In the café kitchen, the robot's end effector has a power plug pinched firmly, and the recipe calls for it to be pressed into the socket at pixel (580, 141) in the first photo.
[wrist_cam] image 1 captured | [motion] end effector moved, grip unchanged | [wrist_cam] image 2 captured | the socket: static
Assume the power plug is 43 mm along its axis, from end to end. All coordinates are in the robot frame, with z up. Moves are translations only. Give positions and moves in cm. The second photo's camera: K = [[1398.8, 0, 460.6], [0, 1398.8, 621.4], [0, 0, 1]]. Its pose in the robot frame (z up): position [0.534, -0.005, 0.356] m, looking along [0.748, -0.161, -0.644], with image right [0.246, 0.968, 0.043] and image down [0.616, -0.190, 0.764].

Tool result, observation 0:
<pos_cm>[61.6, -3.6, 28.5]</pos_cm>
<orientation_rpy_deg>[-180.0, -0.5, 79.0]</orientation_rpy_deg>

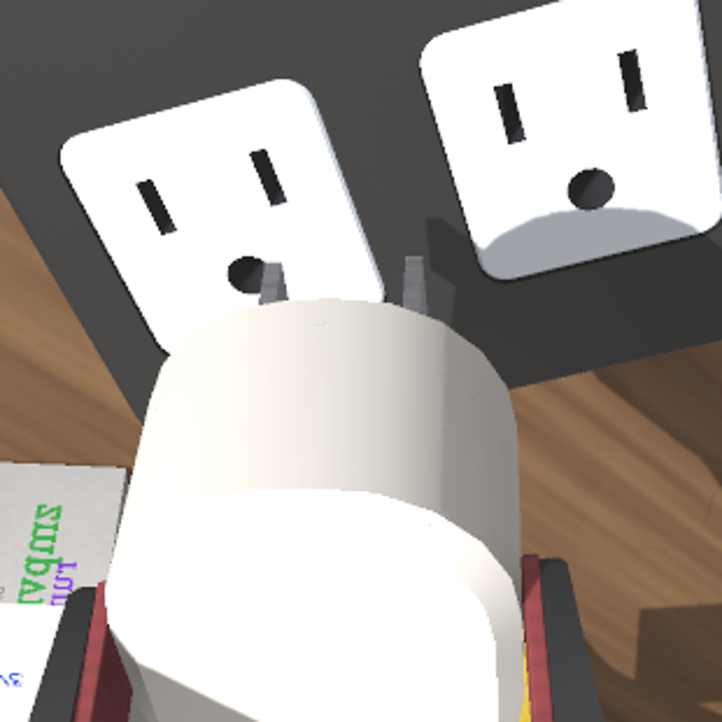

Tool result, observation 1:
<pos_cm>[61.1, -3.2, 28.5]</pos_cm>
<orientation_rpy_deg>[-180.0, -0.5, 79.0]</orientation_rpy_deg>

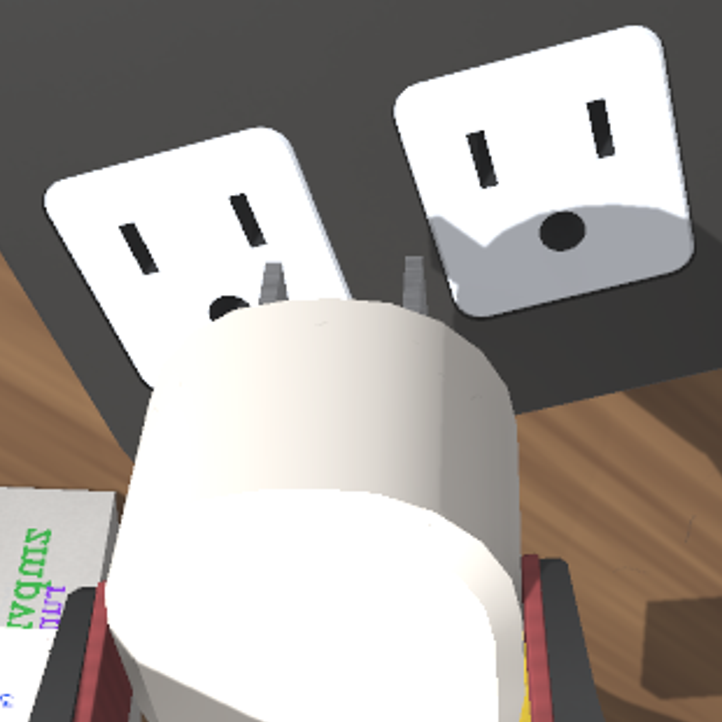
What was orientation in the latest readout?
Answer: [-180.0, -0.5, 79.0]
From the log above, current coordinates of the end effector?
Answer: [61.1, -3.2, 28.5]
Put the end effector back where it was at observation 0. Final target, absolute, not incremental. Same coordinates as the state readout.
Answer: [61.6, -3.6, 28.5]
